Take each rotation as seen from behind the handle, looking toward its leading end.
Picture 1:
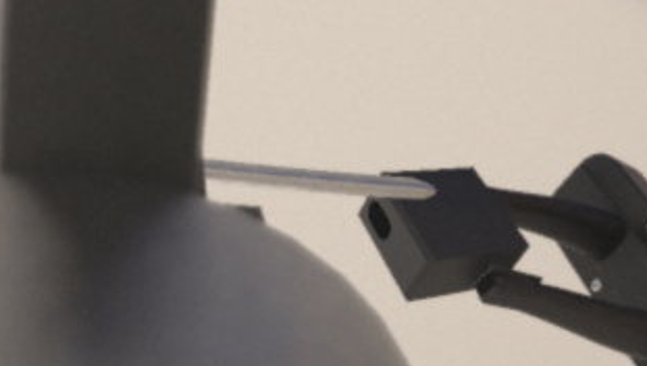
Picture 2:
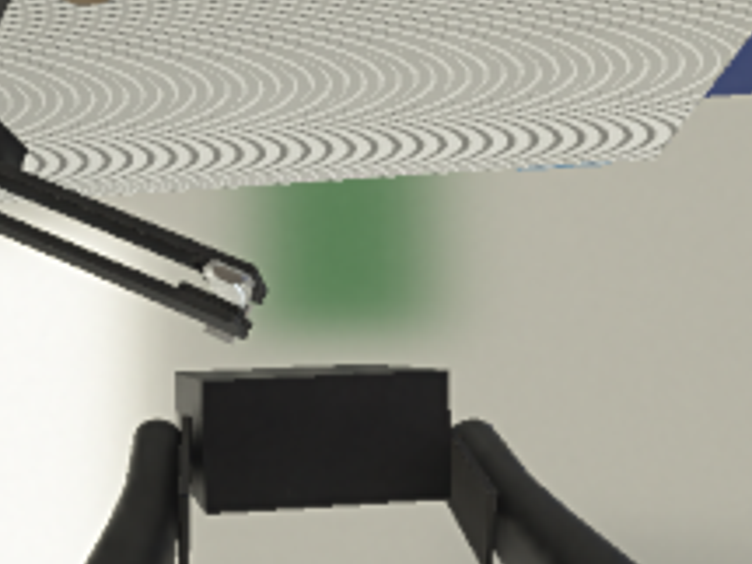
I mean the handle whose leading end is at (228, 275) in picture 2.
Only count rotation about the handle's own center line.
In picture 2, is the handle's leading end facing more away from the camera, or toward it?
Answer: toward
